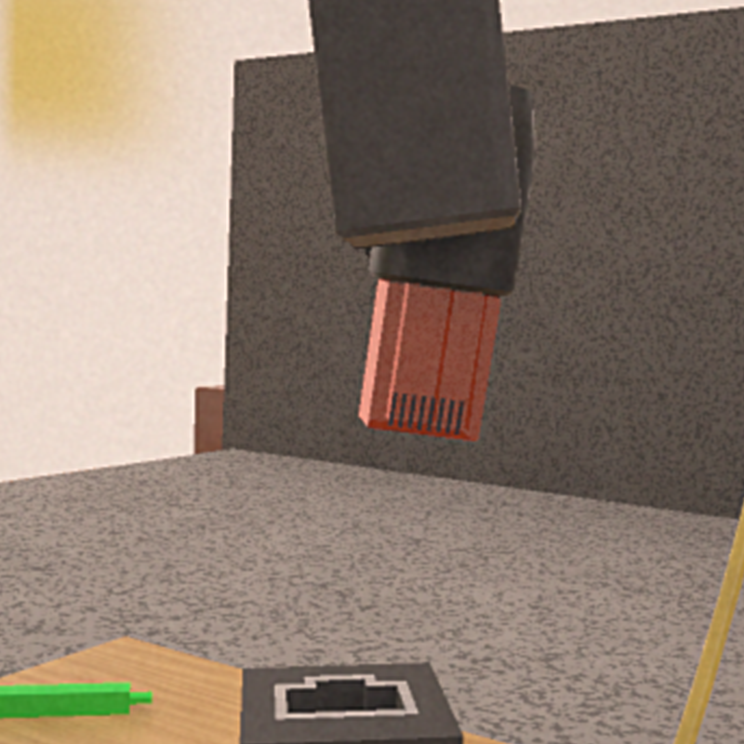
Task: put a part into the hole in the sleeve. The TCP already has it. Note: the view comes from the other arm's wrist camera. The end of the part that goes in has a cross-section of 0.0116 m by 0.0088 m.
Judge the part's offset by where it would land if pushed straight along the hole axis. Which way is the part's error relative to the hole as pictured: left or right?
Right
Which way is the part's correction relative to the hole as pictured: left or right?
Left
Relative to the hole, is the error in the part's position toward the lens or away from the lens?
Away from the lens
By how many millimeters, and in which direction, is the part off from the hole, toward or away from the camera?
3.8 mm away from the camera
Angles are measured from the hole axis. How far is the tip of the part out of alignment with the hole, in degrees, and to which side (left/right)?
8 degrees, left
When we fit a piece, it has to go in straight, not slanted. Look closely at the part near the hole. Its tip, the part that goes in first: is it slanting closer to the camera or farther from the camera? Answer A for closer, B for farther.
B
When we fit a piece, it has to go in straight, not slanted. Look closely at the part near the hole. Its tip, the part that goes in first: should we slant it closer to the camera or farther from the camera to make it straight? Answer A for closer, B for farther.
A
